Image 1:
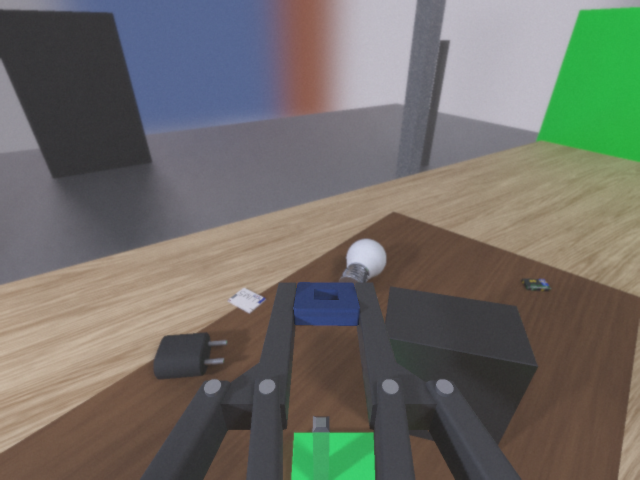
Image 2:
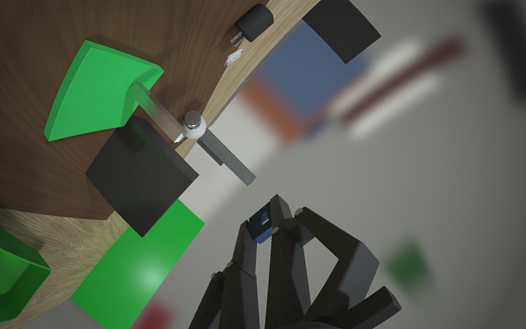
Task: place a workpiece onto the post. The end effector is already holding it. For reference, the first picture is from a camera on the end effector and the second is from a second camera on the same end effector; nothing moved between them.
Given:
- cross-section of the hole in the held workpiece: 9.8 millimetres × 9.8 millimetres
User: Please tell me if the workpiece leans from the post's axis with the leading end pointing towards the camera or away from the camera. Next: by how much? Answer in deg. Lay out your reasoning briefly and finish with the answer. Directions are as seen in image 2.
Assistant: If it were straight, the workpiece would be seen about 111° from end-on
It's seen about 125° from end-on
Its rear end leans 125 - 111 = 14° away from the camera, so its leading end points towards the camera
=> 14° towards
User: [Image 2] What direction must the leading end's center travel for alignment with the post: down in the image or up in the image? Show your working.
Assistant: Leading end at (262, 219), post at (182, 138)
Gap along the axis ≈ 78.8 mm
Pushed straight on, it lands at (180, 140)
Its miss has a component of 2.8 px down in the image
Scale that way ≈ 1.49 px/mm
Offset = 2.8 / 1.49 = 1.9 mm
=> up
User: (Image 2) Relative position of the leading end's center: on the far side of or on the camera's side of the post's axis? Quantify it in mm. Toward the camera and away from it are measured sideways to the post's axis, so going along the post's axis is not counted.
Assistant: 0.0 mm
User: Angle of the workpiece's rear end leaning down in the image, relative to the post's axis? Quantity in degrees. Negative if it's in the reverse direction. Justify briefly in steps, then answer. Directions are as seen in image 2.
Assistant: Leading end at (262, 219)
10 mm back along its center line: (271, 225)
If it were straight, that would be at (271, 227)
The difference has a component of 1.2 px up in the image
At about 1.35 px/mm, that's 1.2 / 1.35 = 0.9 mm
Its rear end leans asin(0.9 / 10) = 5° that way, so its leading end points down in the image
=> -5
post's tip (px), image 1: (321, 422)
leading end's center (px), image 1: (325, 310)
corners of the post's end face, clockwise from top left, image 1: (316, 417), (326, 417), (326, 427), (316, 427)
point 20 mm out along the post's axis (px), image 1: (321, 398)
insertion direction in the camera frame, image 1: [0.00, 0.85, 0.52]
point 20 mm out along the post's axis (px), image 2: (202, 159)
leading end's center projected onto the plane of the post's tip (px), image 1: (324, 423)
